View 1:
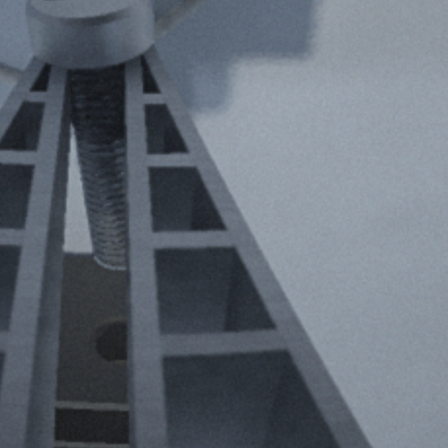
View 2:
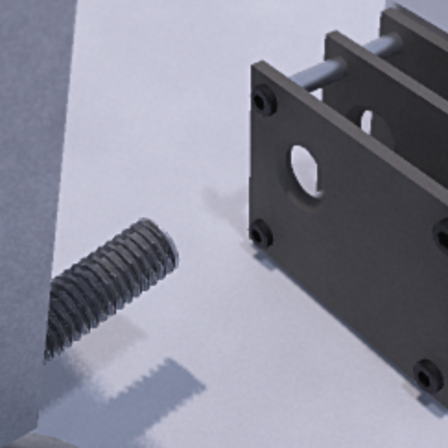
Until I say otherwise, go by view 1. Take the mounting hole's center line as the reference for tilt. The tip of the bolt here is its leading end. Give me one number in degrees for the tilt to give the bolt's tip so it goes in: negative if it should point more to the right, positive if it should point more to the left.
+6°
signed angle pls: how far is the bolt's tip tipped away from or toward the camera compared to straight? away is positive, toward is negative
-5°
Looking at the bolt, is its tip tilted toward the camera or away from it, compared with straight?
toward
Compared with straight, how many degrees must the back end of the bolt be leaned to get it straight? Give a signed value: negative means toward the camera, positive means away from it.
-5°
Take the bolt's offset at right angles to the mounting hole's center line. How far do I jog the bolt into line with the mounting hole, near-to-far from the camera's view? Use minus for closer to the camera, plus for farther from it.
+0.9 mm
